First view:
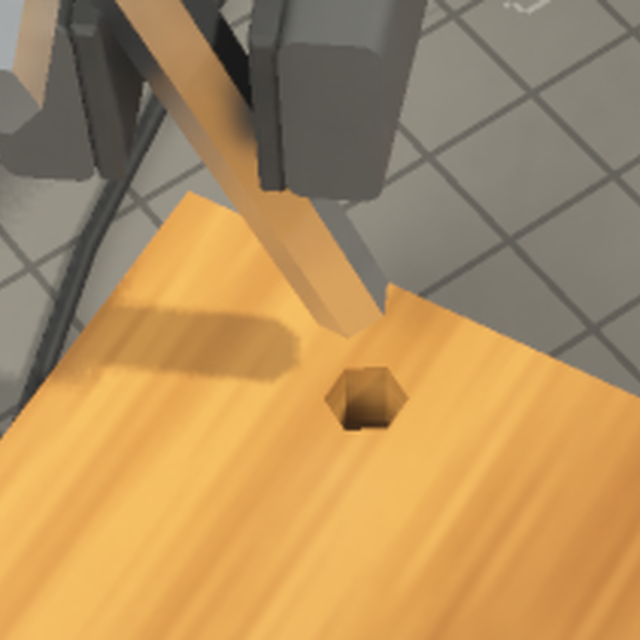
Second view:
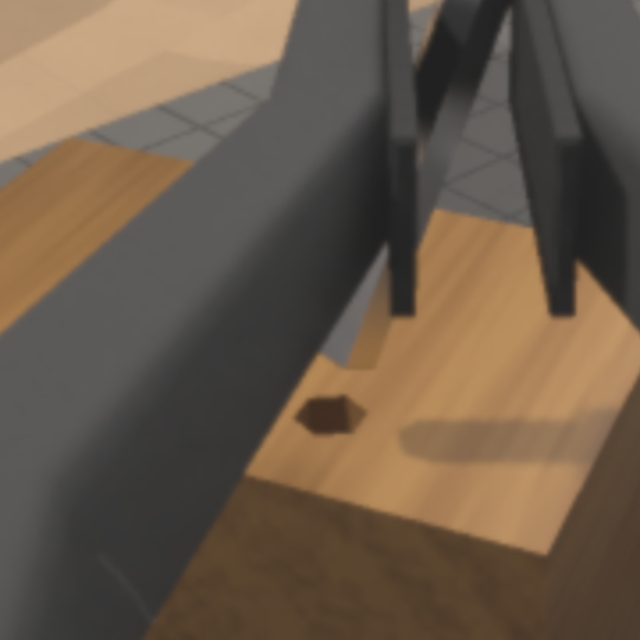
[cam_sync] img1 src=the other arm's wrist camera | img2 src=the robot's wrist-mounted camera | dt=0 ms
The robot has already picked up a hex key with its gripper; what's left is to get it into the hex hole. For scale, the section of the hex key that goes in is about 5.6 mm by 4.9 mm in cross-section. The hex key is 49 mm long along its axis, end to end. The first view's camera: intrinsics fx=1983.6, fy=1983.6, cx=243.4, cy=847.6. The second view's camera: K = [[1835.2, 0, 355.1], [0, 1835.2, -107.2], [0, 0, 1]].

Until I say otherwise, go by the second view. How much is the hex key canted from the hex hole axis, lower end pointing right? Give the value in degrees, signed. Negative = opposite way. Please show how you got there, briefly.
Lower end at [343, 355]
20 mm back along its center line: [428, 122]
If it were straight, that would be at [341, 121]
The difference has a component of 88.5 px right
At about 13.32 px/mm, that's 88.5 / 13.32 = 6.6 mm
Its rear end leans asin(6.6 / 20) = 19° that way, so its lower end points left
=> -19
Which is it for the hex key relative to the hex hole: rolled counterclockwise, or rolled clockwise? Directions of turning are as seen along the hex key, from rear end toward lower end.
Counterclockwise
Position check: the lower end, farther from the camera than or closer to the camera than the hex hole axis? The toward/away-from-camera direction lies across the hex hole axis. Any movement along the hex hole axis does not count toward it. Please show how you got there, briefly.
The second view: lower end at [343, 355], hex hole at [330, 415]
The first view: lower end at [354, 305], hex hole at [366, 398]
Let g be the gap along the axis, d the offset away from the second view's camera, and s the offset to the right in the second view
s ≈ 1.1 mm
In the second view it looks 4.5 mm out along the axis: 0.83 g + 0.56 d = 4.5
In the first view it looks 6.3 mm out along the axis: 0.57 g - 0.82 d + 0.08 s = 6.3
Solving: g = 7.2 mm, d = -2.6 mm
=> Closer
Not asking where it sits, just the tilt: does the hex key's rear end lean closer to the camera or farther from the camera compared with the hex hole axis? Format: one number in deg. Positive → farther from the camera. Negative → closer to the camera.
+6
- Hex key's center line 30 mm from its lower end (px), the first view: [168, 25]
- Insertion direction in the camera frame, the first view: [0.06, 0.37, 0.93]
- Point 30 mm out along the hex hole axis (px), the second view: [326, 72]
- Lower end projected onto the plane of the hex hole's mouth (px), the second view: [344, 434]
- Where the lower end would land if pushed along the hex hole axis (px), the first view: [355, 367]
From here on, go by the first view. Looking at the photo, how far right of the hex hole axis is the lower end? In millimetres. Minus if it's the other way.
-0.8
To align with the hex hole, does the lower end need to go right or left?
Right
